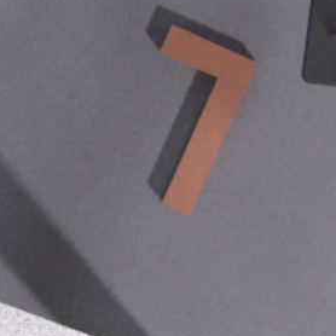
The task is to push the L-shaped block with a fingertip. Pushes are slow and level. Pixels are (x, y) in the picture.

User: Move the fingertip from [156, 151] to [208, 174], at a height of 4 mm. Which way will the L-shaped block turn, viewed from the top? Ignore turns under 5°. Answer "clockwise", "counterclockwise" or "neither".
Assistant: counterclockwise
